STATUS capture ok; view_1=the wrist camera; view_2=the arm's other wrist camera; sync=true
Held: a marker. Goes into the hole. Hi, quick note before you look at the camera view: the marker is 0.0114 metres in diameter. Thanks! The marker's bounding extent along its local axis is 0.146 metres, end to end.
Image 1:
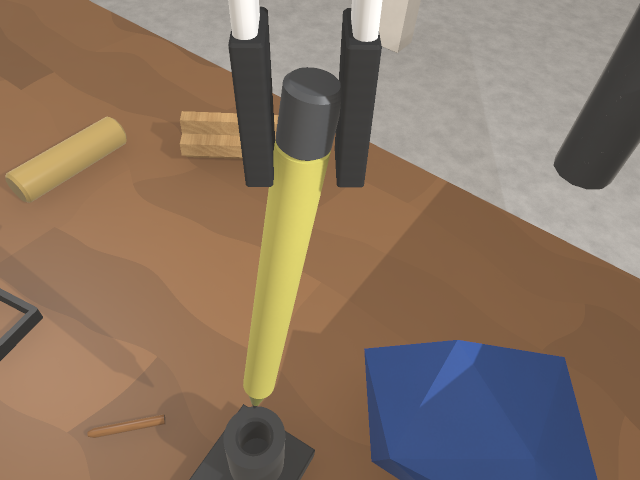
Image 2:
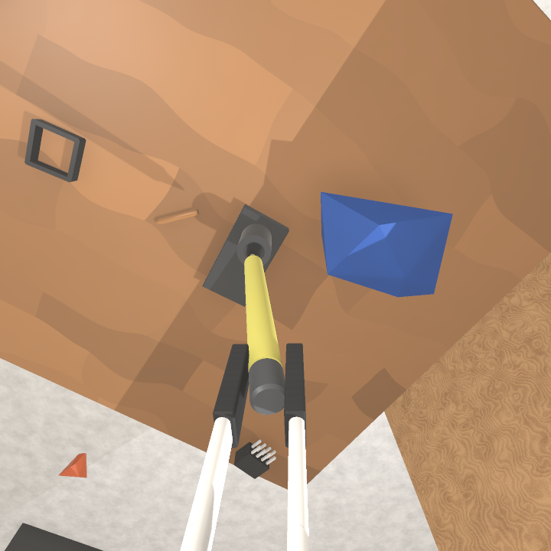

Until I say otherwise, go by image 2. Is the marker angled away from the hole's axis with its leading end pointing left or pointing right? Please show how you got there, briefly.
Leading end at (252, 254)
50 mm back along its center line: (255, 280)
If it were straight, that would be at (246, 283)
The difference has a component of 8.3 px right
At about 1.81 px/mm, that's 8.3 / 1.81 = 4.6 mm
Its back end leans asin(4.6 / 50) = 5° that way, so its leading end points left
Final answer: left
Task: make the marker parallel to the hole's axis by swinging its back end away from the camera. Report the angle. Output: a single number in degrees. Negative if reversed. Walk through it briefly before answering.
If it were straight, the marker would be seen about 20° from end-on
It's seen about 17° from end-on
Its back end leans 20 - 17 = 3° closer to the camera, so its leading end points farther from the camera
Final answer: 3
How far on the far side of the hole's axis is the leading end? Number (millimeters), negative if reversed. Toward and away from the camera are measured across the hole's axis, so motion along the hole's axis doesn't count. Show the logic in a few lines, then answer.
Image 2: leading end at (252, 254), hole at (253, 251)
Image 1: leading end at (254, 407), hole at (254, 436)
Let g be the gap along the axis, d the offset away from image 2's camera, and s the offset to the right in image 2
s ≈ -1.0 mm
In image 2 it looks 1.7 mm out along the axis: 0.33 g + 0.95 d + 0.01 s = 1.7
In image 1 it looks 10.7 mm out along the axis: 0.31 g - 0.87 d - 0.37 s = 10.7
Solving: g = 19.4 mm, d = -4.9 mm
Final answer: -4.9
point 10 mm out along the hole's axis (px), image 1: (253, 428)
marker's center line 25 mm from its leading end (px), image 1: (259, 379)
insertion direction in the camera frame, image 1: [-0.07, 0.64, 0.77]
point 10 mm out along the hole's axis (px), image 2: (253, 256)
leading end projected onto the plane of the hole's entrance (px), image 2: (253, 245)
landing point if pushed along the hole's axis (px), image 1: (256, 424)
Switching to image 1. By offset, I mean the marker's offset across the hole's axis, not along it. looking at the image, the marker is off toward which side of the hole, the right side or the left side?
the right side
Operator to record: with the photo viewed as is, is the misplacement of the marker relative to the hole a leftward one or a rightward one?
Rightward
